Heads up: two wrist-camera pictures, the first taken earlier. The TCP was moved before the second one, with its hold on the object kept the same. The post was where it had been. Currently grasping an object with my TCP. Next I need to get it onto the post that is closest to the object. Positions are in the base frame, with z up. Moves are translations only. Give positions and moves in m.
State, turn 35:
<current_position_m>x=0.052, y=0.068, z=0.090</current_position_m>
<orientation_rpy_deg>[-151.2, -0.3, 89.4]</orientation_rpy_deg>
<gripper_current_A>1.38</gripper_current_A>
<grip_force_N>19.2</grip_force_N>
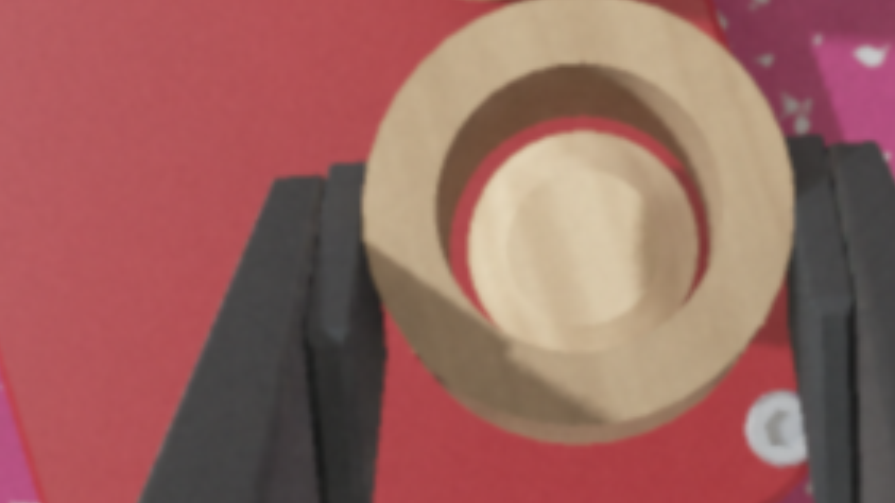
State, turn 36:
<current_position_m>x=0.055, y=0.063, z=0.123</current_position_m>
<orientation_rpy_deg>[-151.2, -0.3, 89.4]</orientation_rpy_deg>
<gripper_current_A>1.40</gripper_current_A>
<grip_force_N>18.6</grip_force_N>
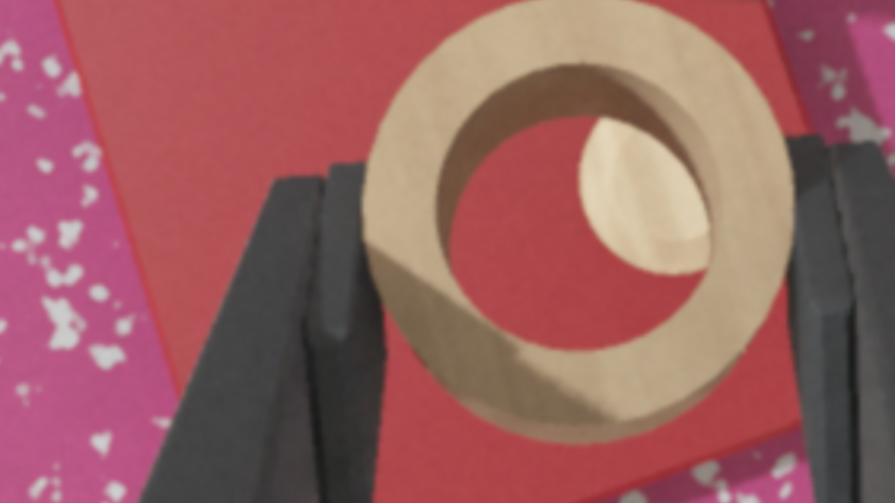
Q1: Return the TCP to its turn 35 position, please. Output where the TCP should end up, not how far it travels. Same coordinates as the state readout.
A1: x=0.052, y=0.068, z=0.090
